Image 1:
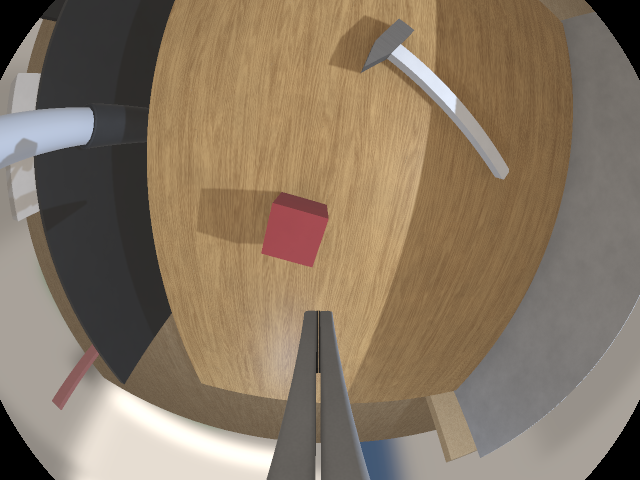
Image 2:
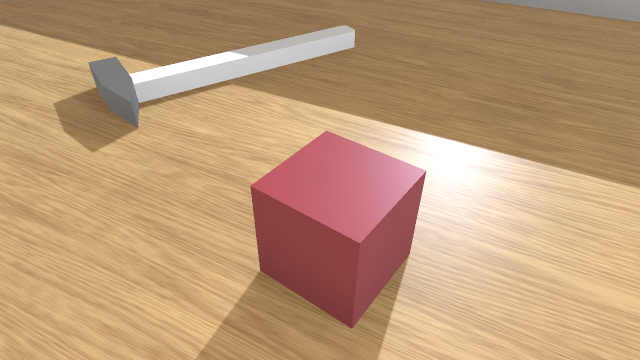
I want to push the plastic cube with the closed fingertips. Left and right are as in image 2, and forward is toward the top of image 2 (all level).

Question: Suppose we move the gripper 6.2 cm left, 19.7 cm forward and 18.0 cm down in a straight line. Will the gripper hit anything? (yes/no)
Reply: no
